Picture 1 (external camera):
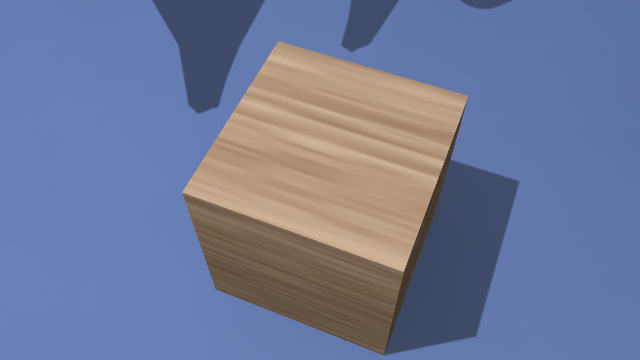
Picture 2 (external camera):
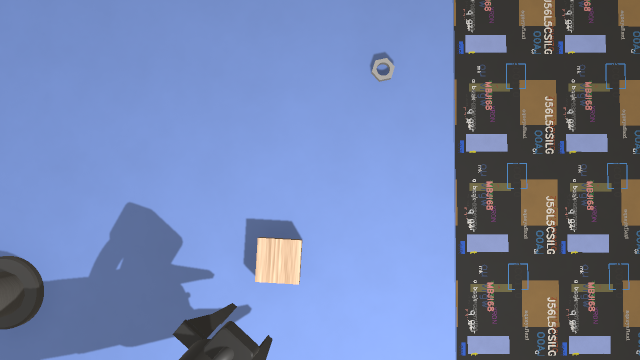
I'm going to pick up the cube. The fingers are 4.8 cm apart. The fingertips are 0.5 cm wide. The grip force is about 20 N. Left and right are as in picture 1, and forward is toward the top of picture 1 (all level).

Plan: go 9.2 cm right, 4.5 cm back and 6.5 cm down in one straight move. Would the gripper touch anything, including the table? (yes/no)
yes
